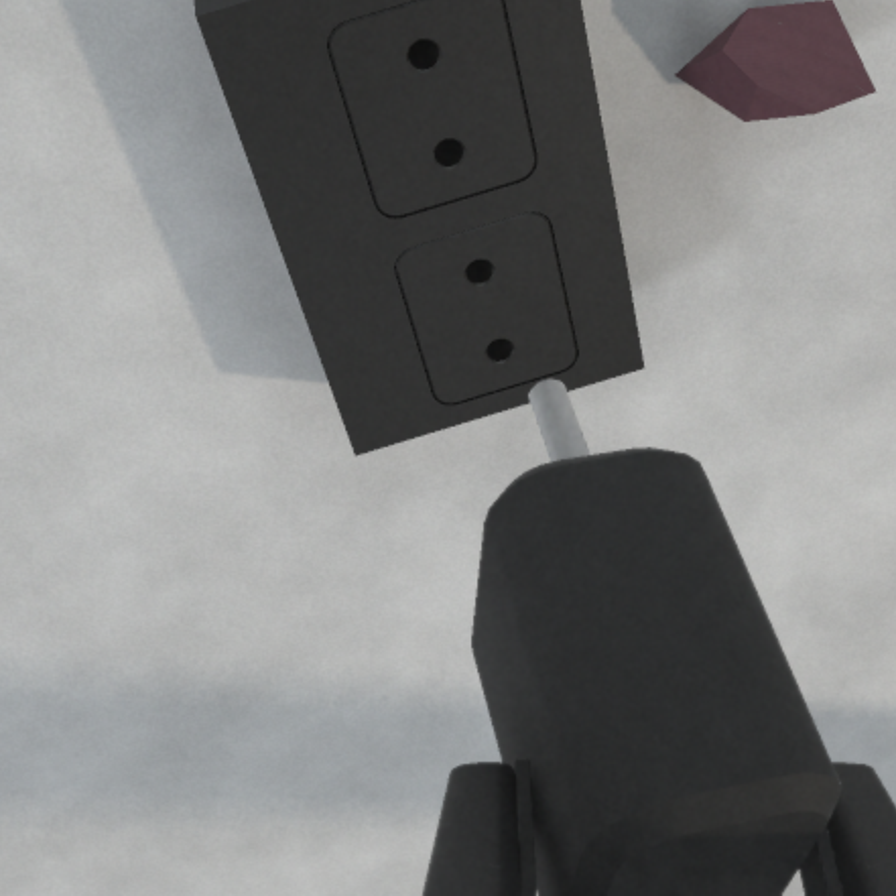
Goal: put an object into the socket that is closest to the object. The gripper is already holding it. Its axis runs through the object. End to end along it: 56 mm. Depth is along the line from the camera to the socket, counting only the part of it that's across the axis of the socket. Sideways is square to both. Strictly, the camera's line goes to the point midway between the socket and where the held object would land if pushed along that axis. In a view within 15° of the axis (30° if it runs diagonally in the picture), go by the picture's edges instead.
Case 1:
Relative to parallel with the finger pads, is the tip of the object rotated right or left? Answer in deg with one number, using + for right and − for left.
-13
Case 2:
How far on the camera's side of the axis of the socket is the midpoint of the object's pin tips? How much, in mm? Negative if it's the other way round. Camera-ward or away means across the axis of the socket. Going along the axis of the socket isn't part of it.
-2
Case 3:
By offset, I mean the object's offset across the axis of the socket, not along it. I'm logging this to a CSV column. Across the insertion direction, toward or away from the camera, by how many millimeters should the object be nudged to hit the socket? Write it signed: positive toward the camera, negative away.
2
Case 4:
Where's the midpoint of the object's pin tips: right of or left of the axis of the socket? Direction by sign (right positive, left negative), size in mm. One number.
-5
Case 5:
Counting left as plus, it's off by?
5 mm
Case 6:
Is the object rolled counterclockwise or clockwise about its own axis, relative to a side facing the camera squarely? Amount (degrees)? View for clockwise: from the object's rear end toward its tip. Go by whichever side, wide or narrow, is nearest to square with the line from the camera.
17° clockwise
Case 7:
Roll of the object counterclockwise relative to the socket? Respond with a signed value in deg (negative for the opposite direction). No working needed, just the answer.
-13
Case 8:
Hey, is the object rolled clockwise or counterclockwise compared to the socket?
Clockwise
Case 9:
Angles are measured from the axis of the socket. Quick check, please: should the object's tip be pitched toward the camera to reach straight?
No
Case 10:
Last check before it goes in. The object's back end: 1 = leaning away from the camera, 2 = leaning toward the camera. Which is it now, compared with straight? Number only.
1
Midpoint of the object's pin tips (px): [538, 440]
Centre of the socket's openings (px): [437, 106]
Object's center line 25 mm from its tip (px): [598, 616]
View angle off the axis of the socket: 25°
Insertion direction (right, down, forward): [-0.19, -0.58, 0.79]
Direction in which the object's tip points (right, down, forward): [-0.23, -0.75, 0.62]
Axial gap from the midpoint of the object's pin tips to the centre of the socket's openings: 92 mm
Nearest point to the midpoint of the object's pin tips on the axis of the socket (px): [572, 415]
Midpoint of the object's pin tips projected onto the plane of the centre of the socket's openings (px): [414, 125]
